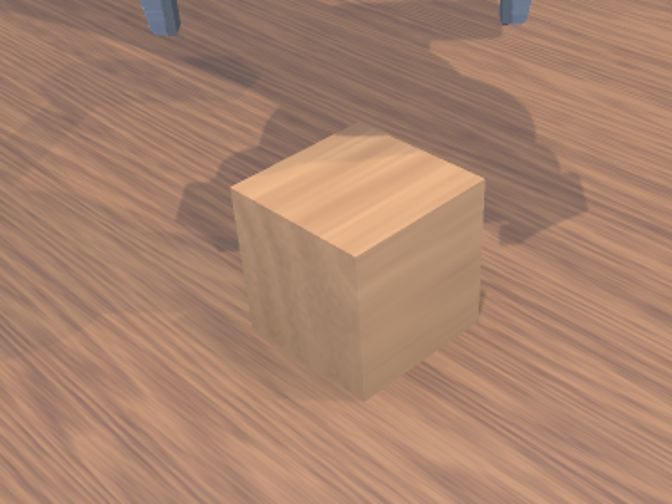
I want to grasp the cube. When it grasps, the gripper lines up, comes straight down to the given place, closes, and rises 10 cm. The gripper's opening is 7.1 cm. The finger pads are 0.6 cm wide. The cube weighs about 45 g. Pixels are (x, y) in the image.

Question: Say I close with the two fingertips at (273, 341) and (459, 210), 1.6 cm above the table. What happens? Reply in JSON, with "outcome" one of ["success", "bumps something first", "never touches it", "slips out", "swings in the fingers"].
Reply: {"outcome": "success"}
